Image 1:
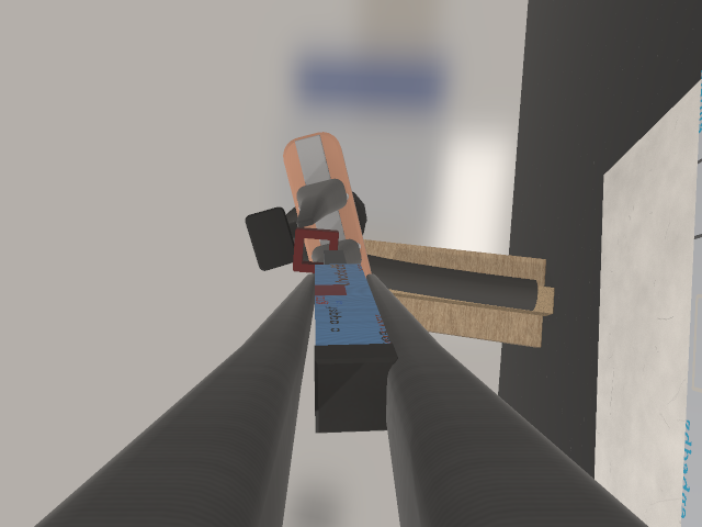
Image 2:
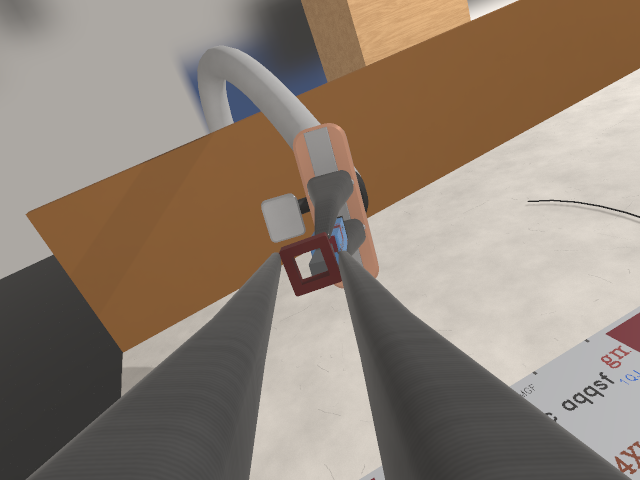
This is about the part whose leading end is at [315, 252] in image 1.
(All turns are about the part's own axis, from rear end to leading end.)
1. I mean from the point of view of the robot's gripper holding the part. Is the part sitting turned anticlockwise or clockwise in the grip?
anticlockwise
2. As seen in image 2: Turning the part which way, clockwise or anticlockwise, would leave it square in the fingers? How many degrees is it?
19° clockwise
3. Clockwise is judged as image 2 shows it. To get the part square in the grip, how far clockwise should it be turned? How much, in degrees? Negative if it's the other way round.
+19
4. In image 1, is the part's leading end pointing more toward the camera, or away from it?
toward
